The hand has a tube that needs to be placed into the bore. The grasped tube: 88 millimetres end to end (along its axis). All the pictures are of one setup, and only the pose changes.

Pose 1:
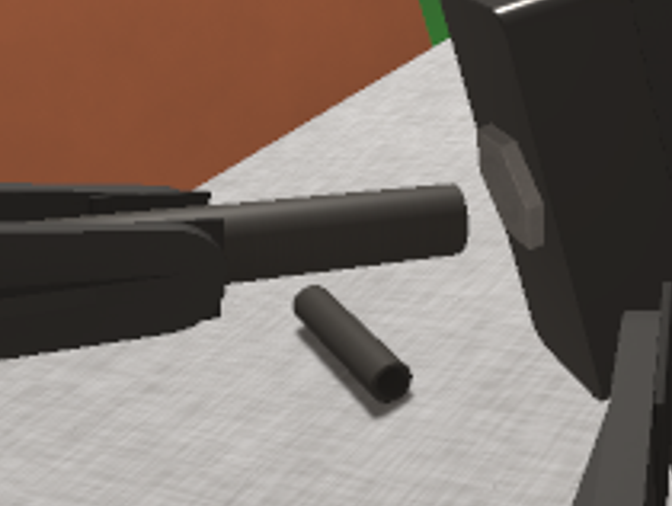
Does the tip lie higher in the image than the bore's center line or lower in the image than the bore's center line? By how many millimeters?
Lower, 2.1 mm

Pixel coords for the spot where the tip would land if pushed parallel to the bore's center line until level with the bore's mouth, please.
(504, 198)

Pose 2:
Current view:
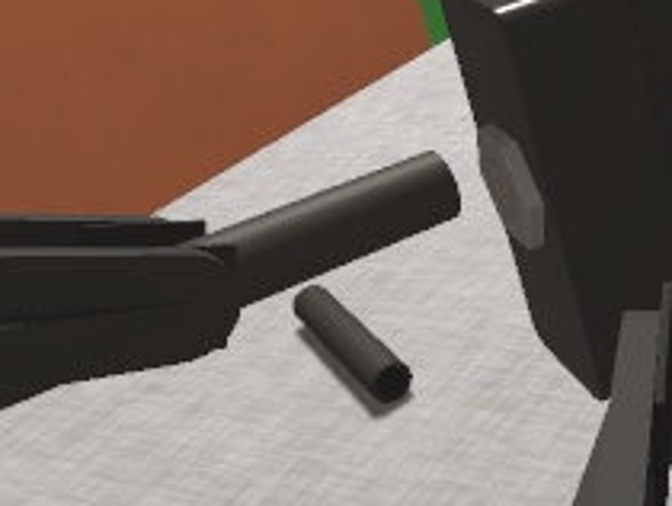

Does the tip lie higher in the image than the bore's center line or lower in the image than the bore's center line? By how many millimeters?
Higher, 5.9 mm

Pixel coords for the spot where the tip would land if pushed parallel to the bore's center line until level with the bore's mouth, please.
(494, 163)

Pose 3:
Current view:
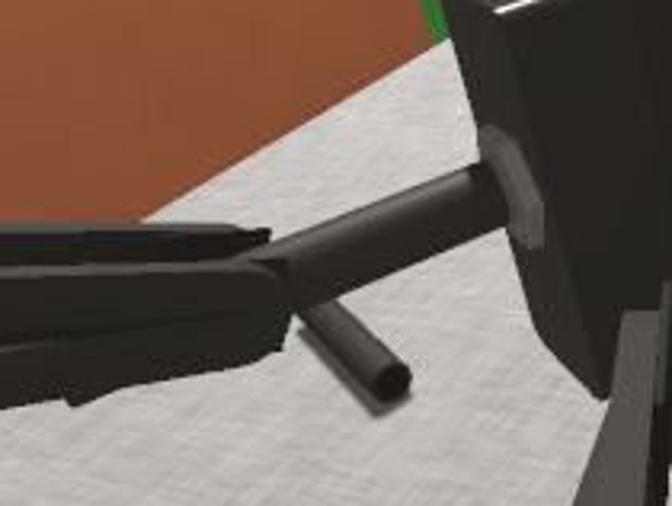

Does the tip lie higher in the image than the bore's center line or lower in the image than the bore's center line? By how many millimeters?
0.0 mm

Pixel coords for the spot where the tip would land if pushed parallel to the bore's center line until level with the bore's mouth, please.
(501, 189)
